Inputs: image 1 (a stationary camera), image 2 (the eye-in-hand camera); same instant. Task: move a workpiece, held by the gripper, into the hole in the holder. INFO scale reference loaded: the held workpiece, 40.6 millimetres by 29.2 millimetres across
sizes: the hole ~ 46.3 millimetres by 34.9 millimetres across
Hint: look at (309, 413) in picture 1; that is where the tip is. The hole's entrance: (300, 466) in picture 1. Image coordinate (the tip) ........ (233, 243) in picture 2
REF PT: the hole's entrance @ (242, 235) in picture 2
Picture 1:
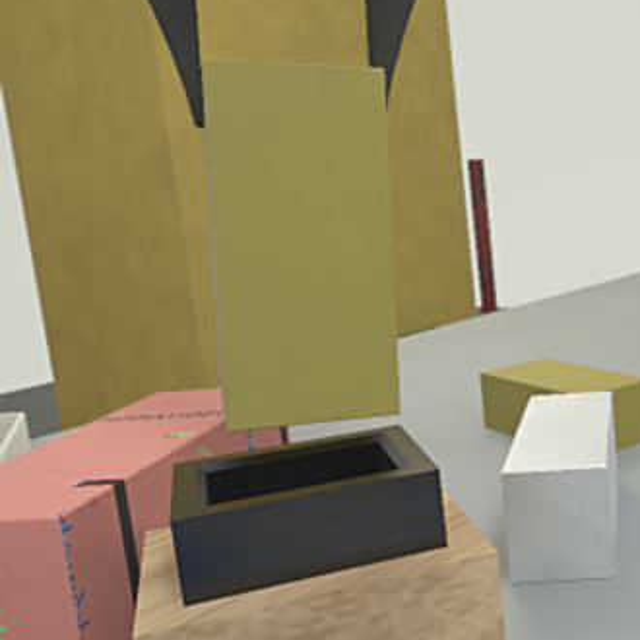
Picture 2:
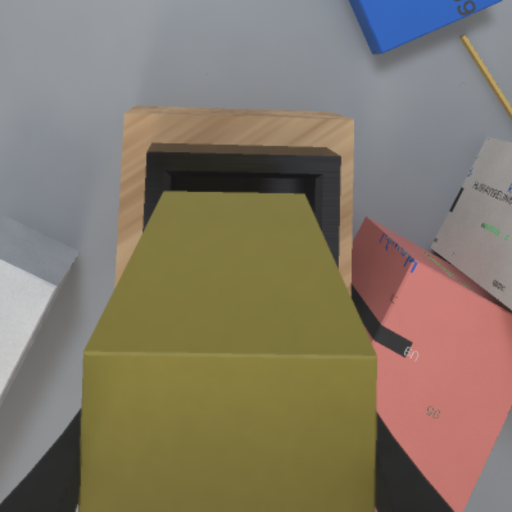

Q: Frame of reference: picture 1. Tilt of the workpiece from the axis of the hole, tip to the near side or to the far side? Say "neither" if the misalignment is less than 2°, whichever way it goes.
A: Near side

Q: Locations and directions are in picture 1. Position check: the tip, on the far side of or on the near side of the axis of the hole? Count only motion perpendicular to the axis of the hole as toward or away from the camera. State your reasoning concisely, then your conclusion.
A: Picture 1: tip at (309, 413), hole at (300, 466)
Picture 2: tip at (233, 243), hole at (242, 235)
Let g be the gap along the axis, d the offset away from picture 1's camera, and s the offset to the right in picture 1
s ≈ 4.0 mm
In picture 1 it looks 13.1 mm out along the axis: 0.96 g + 0.28 d = 13.1
In picture 2 it looks 1.3 mm out along the axis: 0.29 g + 0.89 d - 0.36 s = 1.3
Solving: g = 14.1 mm, d = -1.5 mm
=> Near side

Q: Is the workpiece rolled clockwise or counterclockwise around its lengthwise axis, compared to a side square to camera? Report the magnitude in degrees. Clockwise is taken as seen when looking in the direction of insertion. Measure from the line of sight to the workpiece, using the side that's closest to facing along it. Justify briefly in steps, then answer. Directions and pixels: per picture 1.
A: Across its tip, its midline runs from (225, 421) to (389, 405)
Square to the camera, that would run from (225, 419) to (390, 406)
So it's rolled about 7° counterclockwise
=> Counterclockwise, 7°

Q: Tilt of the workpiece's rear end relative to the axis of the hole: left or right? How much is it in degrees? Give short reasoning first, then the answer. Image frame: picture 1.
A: Tip at (309, 413)
50 mm back along its center line: (298, 218)
If it were straight, that would be at (284, 219)
The difference has a component of 14.3 px right
At about 4.19 px/mm, that's 14.3 / 4.19 = 3.4 mm
Its rear end leans asin(3.4 / 50) = 4° that way, so its tip points left
=> Right, 4°
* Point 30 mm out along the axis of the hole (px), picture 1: (285, 353)
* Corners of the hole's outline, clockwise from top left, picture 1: (203, 465), (378, 434), (402, 466), (206, 504)
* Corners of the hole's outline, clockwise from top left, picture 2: (170, 177), (316, 180), (314, 293), (164, 293)
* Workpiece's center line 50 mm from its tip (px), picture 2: (231, 331)
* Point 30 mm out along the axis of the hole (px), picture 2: (251, 269)
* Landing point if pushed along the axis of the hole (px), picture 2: (230, 229)
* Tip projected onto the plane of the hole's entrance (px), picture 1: (316, 465)
